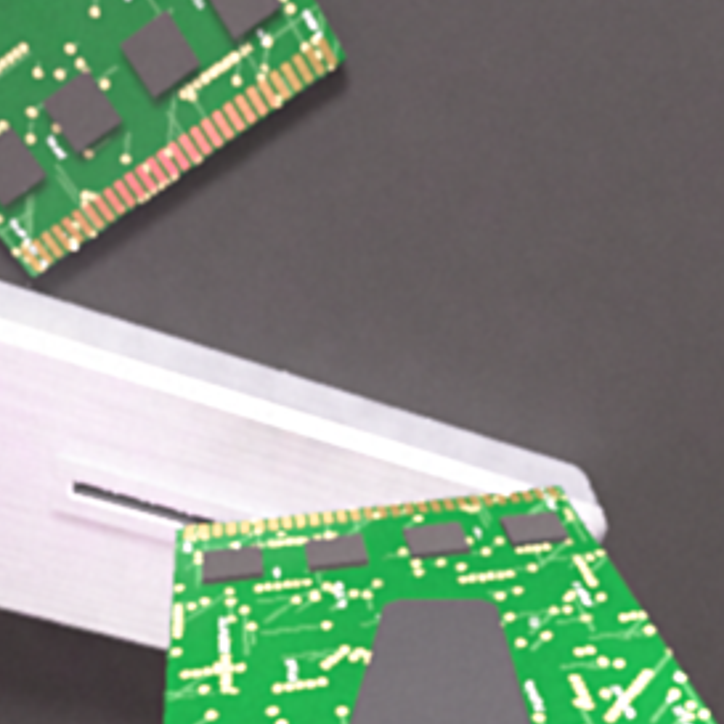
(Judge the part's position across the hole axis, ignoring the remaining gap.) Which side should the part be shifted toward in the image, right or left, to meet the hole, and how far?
Left, 17 mm
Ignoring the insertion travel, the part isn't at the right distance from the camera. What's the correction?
Move it farther from the camera.
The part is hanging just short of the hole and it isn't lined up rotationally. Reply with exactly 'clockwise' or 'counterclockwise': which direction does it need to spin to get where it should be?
clockwise
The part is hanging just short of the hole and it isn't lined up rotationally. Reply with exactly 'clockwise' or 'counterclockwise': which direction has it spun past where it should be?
counterclockwise
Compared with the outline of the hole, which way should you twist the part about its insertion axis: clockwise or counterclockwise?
Twist it clockwise.
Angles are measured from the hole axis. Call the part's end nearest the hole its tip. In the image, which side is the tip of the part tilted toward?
Left
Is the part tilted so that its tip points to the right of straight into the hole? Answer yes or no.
no
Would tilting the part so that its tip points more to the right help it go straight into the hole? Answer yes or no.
yes
